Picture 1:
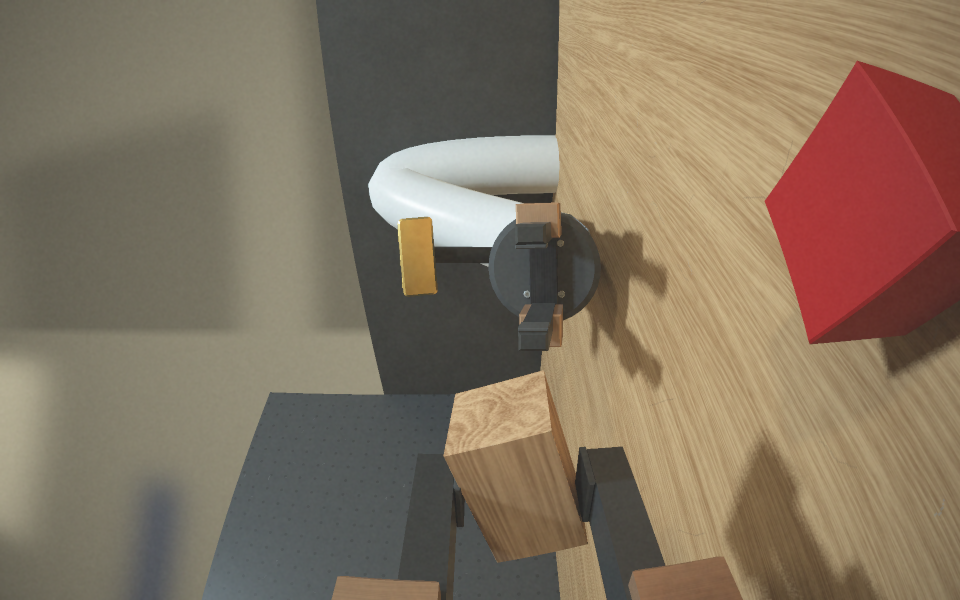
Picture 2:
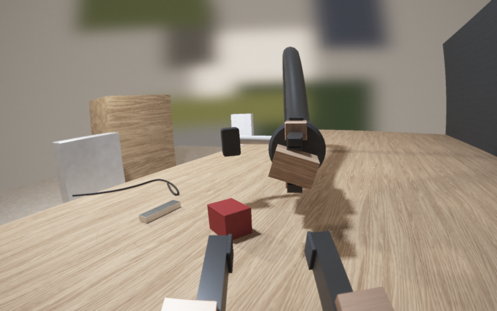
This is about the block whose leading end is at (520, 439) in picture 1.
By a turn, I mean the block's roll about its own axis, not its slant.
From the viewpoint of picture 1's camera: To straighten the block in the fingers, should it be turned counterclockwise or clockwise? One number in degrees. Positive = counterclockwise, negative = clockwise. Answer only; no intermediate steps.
-17

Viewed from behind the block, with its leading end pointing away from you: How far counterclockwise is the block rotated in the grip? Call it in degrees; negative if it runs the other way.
17

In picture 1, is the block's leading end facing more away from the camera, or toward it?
Away
